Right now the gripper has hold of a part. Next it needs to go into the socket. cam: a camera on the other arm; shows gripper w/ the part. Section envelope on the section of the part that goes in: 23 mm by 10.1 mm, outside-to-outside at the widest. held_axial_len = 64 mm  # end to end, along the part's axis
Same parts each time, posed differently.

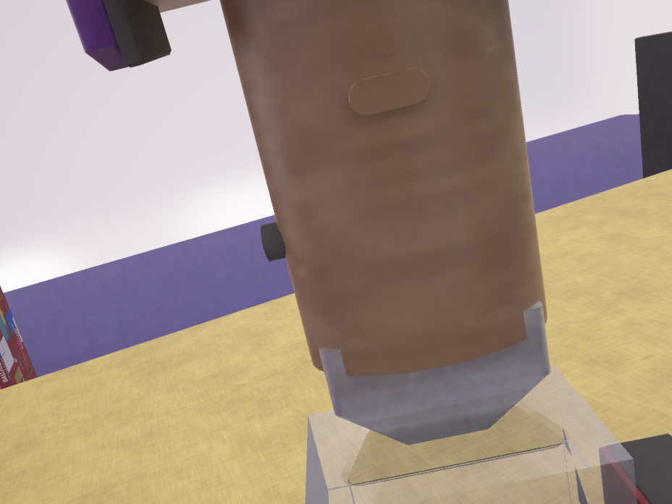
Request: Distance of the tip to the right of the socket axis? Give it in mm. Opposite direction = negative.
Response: 0.0
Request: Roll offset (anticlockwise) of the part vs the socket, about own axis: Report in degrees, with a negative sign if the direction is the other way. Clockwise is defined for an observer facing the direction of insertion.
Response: 0

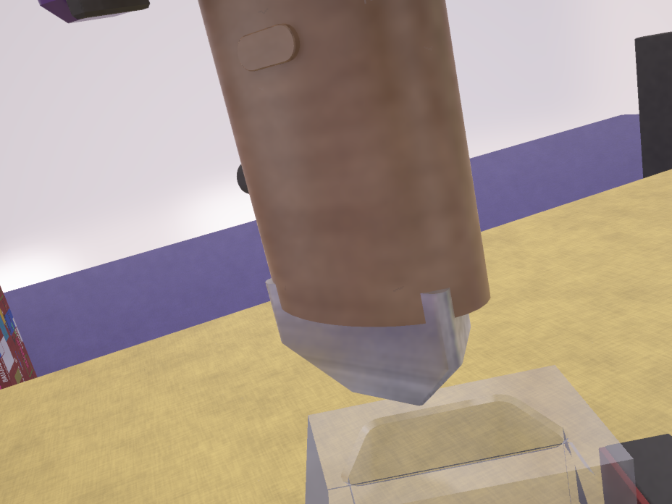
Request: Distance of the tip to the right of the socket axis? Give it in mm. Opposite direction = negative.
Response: -4.7
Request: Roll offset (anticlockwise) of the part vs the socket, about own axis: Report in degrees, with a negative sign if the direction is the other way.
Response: -39

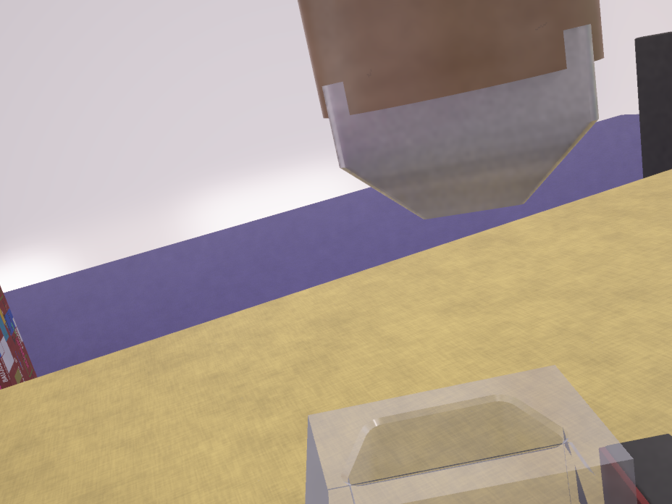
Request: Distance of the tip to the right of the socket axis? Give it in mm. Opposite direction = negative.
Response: +6.8
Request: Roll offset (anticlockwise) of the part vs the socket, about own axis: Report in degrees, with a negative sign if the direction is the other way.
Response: -14

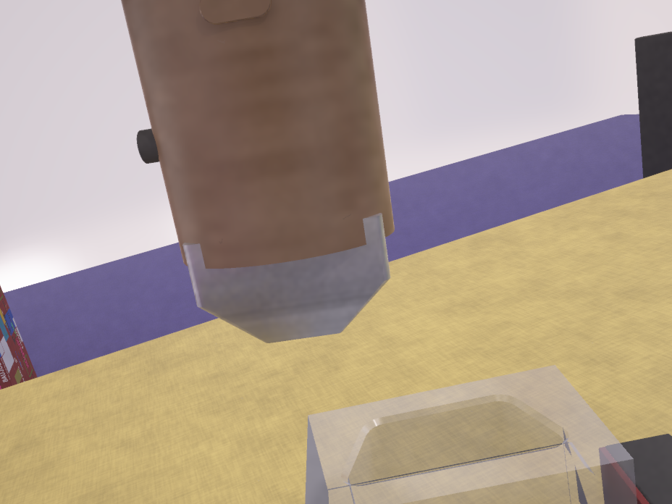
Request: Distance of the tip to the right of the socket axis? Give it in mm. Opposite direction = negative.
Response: -13.9
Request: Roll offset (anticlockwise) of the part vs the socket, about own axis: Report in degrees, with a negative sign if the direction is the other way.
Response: -1
